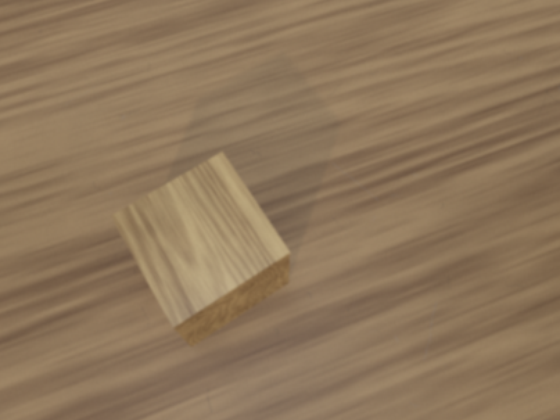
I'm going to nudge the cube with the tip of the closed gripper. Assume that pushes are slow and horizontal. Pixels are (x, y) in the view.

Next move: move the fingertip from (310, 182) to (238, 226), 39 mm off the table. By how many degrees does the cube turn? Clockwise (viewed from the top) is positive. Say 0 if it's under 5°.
0
